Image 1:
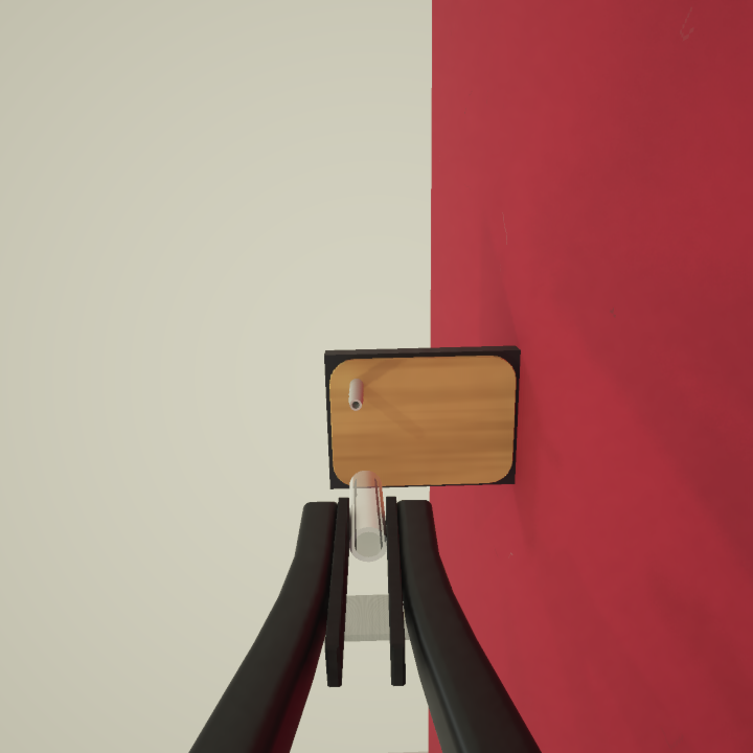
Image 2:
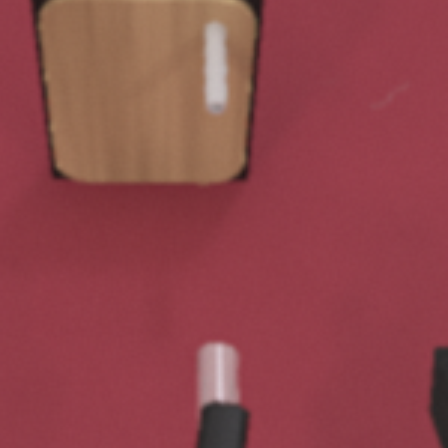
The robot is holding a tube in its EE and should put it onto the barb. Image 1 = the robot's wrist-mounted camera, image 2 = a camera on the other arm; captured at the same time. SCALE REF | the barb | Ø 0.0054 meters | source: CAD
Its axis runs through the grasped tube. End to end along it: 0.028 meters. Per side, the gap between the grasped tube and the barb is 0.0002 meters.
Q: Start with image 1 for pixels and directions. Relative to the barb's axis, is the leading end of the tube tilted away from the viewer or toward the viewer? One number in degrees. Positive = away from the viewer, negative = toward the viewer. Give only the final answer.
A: 0.1

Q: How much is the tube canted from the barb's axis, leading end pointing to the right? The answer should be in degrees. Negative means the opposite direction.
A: -1.1

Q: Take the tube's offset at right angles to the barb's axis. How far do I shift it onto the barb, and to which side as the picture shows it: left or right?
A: 3.3 mm to the left

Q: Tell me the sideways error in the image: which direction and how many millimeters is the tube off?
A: Right, 3.3 mm

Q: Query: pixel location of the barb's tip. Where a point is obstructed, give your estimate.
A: (355, 405)

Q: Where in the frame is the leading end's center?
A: (365, 484)

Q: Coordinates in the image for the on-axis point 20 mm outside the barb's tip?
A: (354, 424)

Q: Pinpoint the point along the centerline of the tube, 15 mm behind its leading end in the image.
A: (367, 513)

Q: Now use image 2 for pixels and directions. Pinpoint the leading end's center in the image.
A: (217, 352)

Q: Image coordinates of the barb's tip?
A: (216, 107)

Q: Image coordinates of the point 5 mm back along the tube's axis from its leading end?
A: (217, 375)

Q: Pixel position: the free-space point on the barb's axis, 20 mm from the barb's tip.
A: (217, 175)

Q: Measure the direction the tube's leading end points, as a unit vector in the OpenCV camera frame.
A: [0.00, -0.77, 0.63]

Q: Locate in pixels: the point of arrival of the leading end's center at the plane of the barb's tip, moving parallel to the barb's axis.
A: (212, 116)

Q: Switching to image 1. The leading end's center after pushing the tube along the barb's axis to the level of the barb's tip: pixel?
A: (365, 406)
